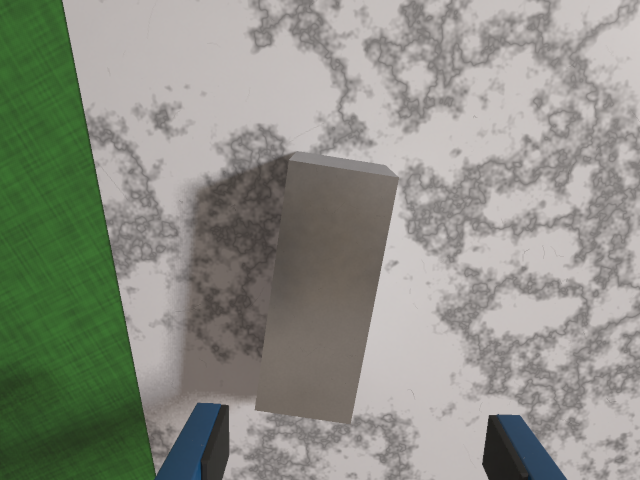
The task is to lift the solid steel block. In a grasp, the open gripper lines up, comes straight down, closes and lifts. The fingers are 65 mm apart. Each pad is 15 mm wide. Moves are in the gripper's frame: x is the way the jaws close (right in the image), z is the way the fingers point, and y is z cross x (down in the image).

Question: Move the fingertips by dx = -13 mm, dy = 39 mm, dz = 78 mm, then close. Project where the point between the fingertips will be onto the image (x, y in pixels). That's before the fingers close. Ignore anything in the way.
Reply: [312, 395]

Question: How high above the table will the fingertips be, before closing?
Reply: 6 mm

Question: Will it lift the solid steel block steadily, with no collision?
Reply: No.
